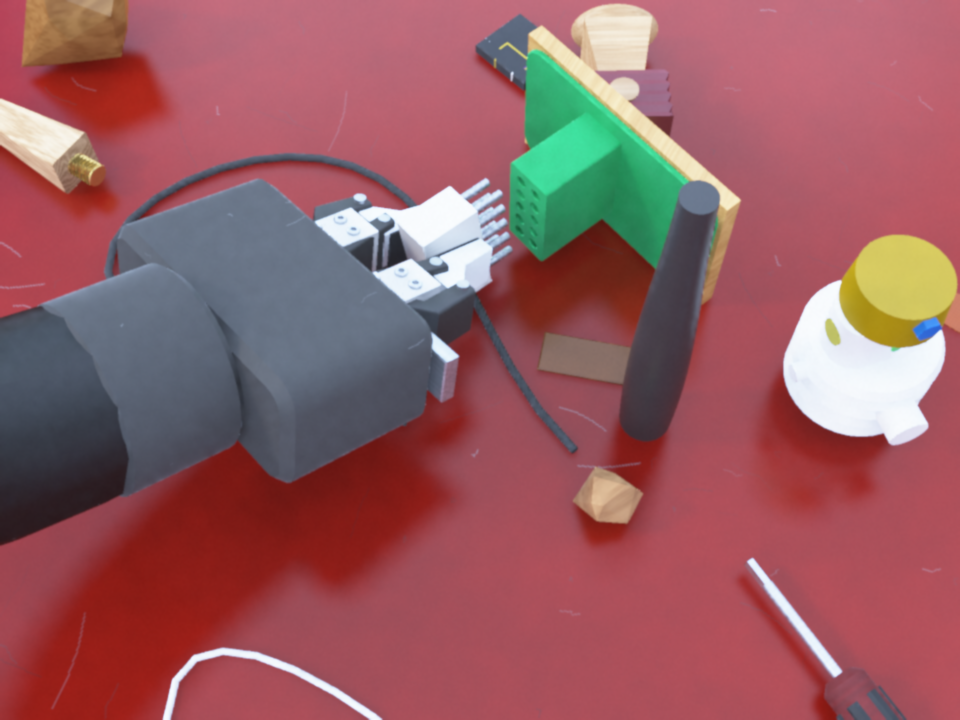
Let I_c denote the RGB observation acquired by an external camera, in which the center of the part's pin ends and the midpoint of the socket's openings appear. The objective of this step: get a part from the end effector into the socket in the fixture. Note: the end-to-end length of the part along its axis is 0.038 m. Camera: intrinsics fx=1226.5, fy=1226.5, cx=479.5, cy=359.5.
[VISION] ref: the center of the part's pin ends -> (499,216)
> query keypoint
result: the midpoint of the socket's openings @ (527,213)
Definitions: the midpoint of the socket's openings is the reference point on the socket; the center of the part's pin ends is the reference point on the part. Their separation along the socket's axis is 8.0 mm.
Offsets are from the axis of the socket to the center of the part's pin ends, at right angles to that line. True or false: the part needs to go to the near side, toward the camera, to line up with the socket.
True
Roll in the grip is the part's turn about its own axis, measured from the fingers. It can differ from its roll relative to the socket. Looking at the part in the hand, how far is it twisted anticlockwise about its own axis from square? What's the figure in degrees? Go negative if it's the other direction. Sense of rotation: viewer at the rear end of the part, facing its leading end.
0
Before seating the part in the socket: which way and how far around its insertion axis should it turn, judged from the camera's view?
clockwise 10°
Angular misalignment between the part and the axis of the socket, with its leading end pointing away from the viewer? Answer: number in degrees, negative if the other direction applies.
-2
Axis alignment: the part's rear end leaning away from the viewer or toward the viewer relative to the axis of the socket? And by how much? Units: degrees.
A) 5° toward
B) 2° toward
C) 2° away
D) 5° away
C
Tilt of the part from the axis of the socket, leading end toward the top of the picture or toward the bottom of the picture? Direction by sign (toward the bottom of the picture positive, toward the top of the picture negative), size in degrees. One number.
1
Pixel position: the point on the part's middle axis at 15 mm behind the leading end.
(468,236)
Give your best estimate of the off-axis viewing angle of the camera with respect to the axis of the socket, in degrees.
67
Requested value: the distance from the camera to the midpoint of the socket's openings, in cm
47.4 cm
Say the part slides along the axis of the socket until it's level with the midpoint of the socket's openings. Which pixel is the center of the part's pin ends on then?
(515,205)
